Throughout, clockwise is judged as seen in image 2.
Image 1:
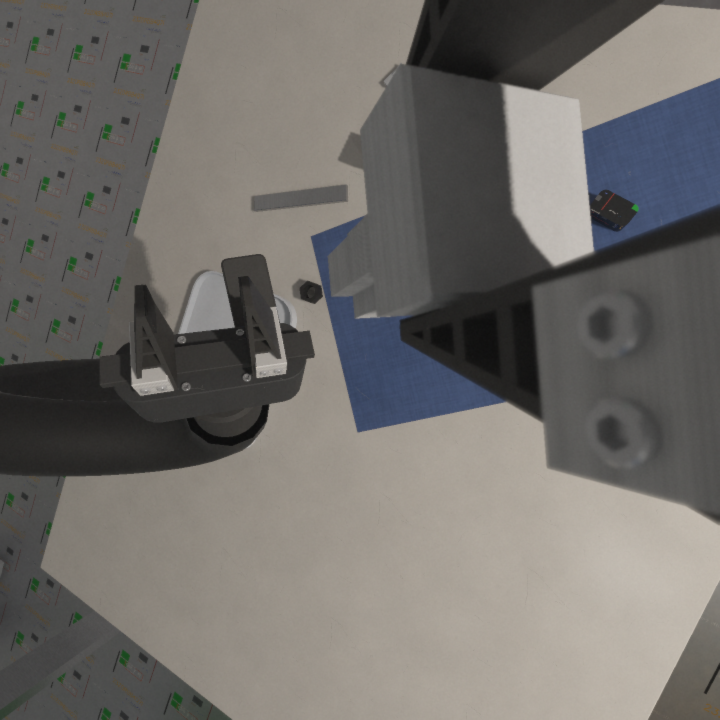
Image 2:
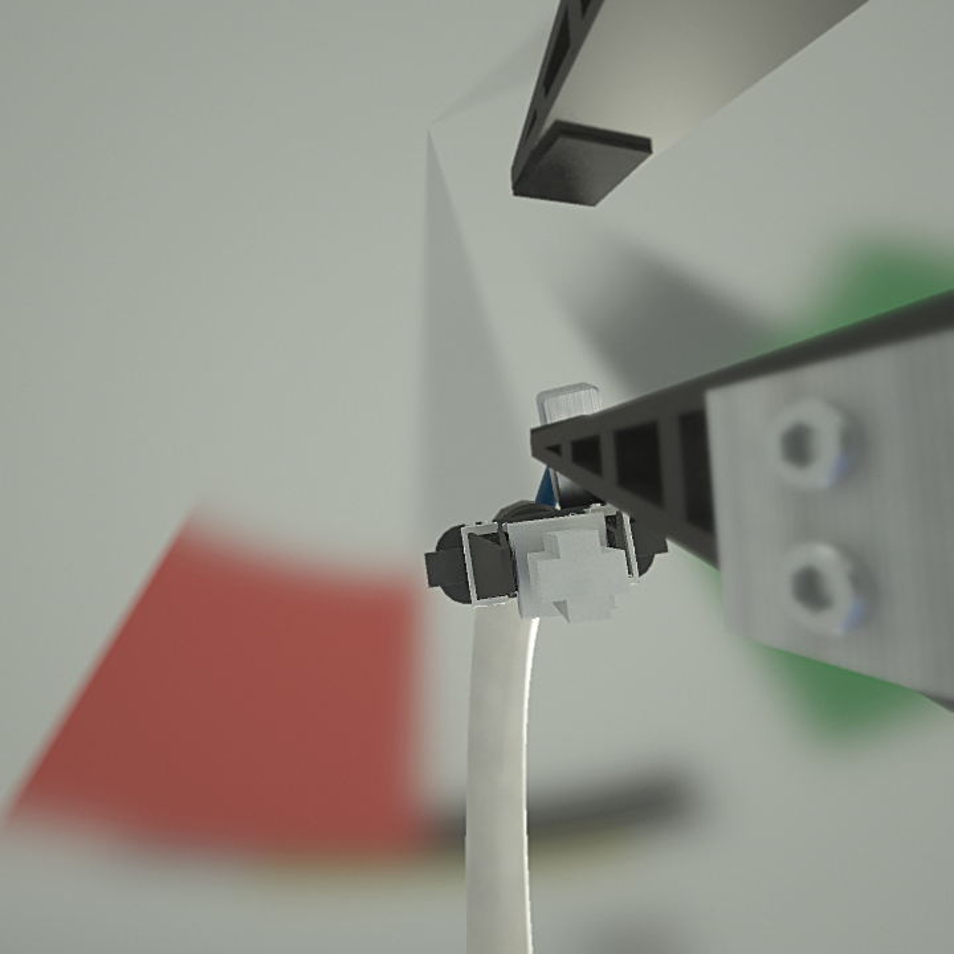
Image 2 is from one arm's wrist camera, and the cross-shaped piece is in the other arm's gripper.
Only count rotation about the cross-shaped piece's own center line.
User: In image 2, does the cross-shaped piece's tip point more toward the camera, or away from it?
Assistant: Toward
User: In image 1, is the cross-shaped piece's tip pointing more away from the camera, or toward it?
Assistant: Away
